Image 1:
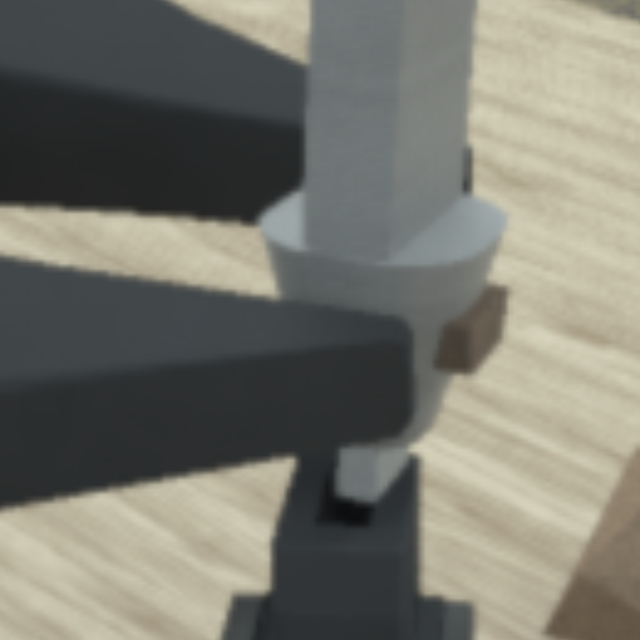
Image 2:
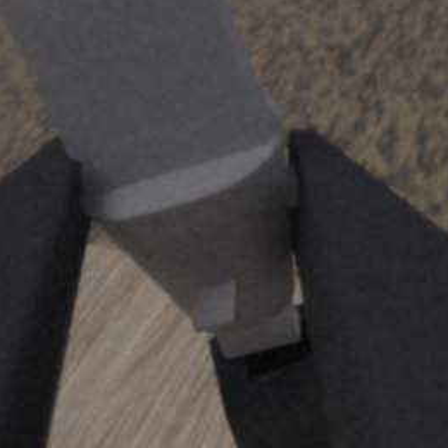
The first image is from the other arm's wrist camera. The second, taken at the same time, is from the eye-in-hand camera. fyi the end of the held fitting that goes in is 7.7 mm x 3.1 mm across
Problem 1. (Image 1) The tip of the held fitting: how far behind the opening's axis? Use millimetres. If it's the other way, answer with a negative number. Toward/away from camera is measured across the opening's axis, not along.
1.7
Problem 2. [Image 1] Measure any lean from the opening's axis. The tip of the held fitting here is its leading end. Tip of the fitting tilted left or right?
Left
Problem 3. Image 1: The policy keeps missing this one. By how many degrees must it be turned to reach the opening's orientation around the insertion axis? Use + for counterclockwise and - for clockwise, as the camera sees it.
14°
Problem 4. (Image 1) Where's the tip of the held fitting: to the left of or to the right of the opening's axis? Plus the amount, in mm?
Right, 1.9 mm
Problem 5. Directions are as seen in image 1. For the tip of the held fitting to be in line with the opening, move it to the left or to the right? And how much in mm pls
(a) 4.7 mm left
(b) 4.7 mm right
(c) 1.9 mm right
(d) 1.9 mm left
d
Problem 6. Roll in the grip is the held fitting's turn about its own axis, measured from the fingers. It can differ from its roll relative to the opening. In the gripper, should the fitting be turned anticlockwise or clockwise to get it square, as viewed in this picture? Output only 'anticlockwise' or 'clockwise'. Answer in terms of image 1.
anticlockwise
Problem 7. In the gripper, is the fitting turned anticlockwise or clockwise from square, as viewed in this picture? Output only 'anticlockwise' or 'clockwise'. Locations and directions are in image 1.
clockwise
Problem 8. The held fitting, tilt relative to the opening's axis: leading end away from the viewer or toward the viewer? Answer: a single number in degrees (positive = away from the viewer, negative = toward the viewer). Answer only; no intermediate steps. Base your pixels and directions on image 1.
-4
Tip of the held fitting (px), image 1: (373, 478)
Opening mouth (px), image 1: (349, 495)
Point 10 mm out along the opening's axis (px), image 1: (347, 383)
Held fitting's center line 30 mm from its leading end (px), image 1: (393, 113)
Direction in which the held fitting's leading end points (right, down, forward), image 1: [-0.10, 0.92, 0.38]
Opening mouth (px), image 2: (287, 346)
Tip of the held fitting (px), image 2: (263, 337)
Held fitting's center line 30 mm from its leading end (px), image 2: (147, 75)
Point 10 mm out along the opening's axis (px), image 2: (259, 263)
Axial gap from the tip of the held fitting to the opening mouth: 0.4 mm
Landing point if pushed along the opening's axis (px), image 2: (264, 341)
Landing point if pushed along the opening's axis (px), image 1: (373, 483)
